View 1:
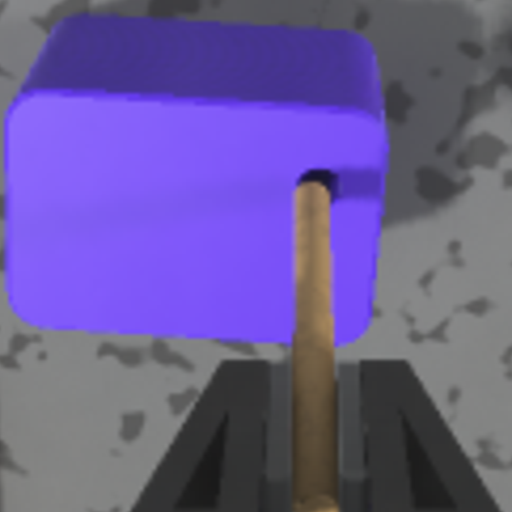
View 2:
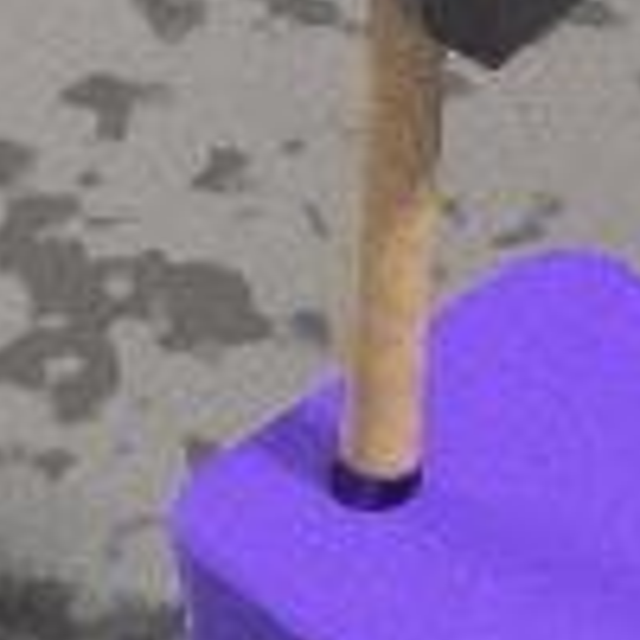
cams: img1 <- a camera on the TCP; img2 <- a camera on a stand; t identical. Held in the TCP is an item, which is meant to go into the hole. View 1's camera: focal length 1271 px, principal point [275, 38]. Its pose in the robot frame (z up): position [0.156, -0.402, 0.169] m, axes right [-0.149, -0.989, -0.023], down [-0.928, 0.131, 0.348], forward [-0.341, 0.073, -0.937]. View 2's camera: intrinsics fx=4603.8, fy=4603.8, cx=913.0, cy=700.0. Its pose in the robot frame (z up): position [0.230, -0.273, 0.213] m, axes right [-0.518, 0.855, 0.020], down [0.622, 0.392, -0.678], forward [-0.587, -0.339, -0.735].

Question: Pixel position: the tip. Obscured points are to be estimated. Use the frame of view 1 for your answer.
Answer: [311, 195]
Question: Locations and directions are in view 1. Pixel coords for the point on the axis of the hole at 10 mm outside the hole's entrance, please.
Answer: [319, 228]
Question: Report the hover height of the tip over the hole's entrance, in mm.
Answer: 2 mm
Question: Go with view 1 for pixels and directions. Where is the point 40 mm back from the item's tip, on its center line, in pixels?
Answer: [314, 452]
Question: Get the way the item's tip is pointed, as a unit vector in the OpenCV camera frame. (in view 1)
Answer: [0.02, -0.50, 0.86]
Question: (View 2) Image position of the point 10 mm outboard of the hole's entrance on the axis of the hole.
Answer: [362, 347]
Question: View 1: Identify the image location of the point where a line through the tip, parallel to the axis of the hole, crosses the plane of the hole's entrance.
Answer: [311, 186]
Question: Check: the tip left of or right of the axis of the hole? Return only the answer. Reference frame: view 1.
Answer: Left
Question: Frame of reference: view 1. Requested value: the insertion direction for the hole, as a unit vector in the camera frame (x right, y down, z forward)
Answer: [0.02, -0.35, 0.94]
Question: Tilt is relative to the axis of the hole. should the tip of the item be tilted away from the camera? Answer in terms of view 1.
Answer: yes
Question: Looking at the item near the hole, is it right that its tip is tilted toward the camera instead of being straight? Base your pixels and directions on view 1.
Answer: Yes
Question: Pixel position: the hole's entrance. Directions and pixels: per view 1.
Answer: [318, 188]
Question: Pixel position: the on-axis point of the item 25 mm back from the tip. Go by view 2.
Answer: [403, 82]
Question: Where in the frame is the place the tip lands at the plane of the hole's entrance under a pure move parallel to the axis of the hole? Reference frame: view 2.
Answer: [382, 486]
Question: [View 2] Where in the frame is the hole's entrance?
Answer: [374, 476]
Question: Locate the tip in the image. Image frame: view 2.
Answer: [380, 458]
